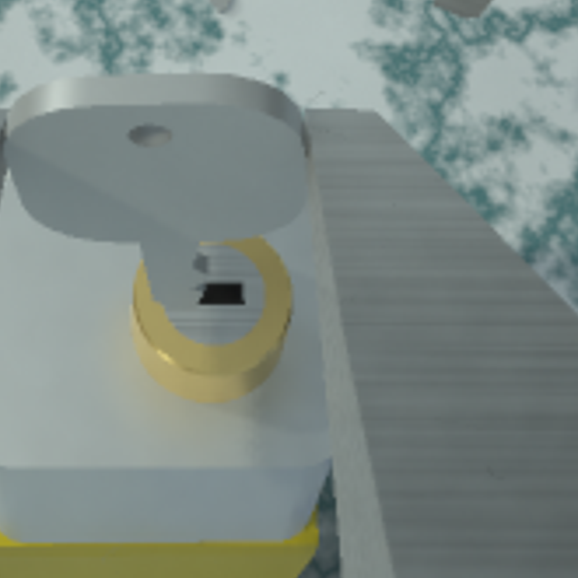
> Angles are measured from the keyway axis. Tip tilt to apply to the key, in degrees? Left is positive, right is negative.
+7°

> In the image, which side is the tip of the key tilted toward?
Right

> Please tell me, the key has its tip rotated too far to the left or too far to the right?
Too far to the right.

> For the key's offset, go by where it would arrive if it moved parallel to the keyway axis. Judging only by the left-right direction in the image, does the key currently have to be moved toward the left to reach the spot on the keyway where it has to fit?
No

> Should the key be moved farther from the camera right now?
Yes

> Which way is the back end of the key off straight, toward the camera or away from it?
Toward the camera, by 2°.

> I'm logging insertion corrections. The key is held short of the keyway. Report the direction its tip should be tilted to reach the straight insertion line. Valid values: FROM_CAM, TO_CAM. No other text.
TO_CAM
